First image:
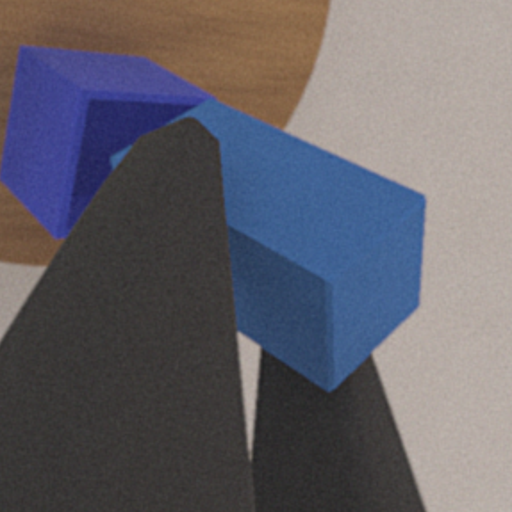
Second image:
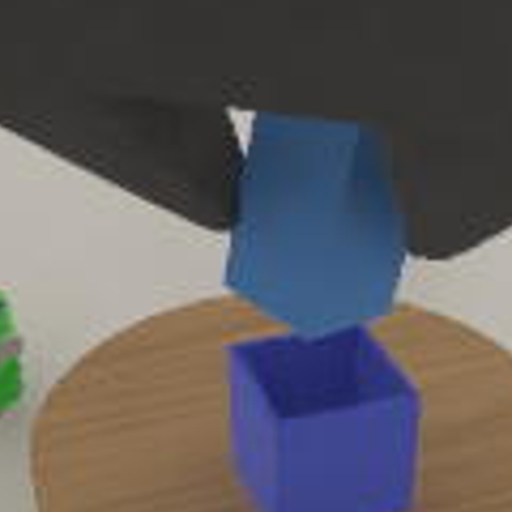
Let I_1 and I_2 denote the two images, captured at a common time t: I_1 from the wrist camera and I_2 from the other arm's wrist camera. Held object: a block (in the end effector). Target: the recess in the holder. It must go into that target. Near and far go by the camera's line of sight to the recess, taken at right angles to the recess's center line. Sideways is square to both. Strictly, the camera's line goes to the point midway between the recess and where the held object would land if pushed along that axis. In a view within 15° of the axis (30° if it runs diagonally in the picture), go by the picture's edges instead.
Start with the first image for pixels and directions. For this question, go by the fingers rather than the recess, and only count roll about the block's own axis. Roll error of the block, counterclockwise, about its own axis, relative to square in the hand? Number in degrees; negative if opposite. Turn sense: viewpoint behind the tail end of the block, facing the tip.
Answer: -30
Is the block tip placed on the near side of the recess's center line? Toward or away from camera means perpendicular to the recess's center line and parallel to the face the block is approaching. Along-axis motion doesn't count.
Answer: Yes
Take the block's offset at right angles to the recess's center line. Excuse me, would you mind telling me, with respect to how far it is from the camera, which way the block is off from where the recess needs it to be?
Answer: Too near the camera
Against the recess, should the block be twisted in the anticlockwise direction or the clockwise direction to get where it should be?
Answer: clockwise
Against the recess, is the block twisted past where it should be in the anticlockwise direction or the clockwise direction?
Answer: anticlockwise
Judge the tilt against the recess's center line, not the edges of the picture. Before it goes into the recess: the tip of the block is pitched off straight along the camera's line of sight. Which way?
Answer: Toward the lens
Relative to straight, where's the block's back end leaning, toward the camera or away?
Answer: It's leaning away from the camera.
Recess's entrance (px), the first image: x=138, y=166
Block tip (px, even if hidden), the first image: x=169, y=178
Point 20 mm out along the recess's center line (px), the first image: x=205, y=218
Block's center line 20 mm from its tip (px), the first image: x=268, y=234
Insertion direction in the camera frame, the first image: [-0.57, -0.38, 0.73]
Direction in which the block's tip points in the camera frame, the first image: [-0.72, -0.37, 0.59]
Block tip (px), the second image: x=306, y=302
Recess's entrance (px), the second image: x=322, y=369
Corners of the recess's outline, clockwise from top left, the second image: x=237, y=347, x=358, y=325, x=409, y=393, x=280, y=420
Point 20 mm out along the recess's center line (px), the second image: x=324, y=260
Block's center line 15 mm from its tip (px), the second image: x=327, y=215
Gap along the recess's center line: 11.4 mm
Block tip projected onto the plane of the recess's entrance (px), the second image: x=306, y=363
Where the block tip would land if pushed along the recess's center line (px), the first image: x=132, y=151
